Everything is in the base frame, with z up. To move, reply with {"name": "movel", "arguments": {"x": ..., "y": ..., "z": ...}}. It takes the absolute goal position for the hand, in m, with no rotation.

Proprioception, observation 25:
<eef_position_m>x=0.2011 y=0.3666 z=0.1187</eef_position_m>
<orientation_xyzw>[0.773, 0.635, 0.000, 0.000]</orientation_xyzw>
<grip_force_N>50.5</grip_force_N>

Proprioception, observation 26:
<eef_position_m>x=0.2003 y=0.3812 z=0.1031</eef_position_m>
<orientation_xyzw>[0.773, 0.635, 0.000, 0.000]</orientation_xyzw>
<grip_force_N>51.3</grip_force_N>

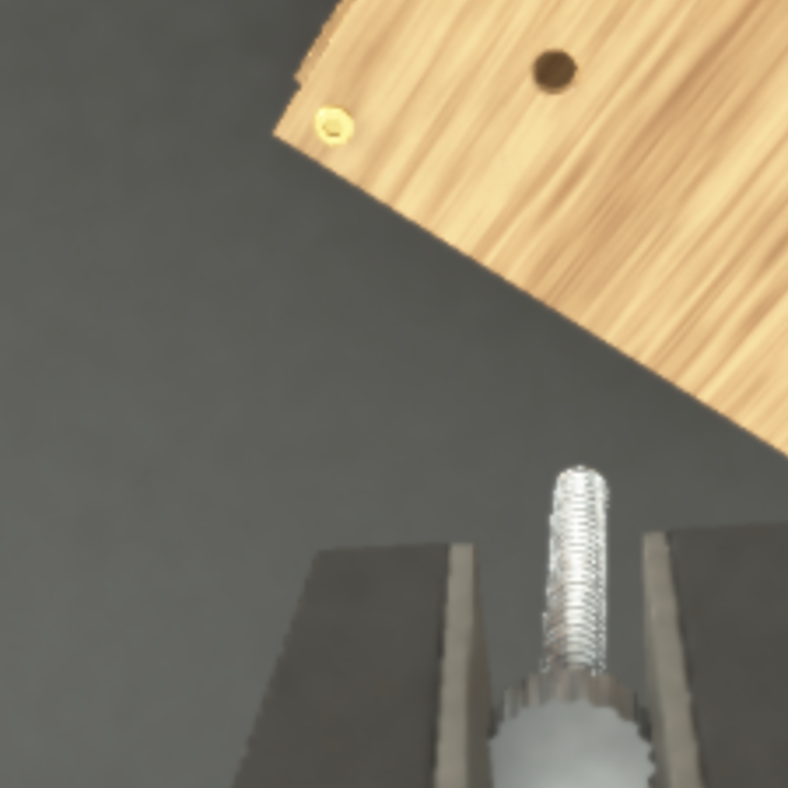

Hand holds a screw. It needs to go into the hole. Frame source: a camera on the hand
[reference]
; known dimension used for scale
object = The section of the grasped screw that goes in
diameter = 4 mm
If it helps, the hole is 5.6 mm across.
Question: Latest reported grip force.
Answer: 51.3 N
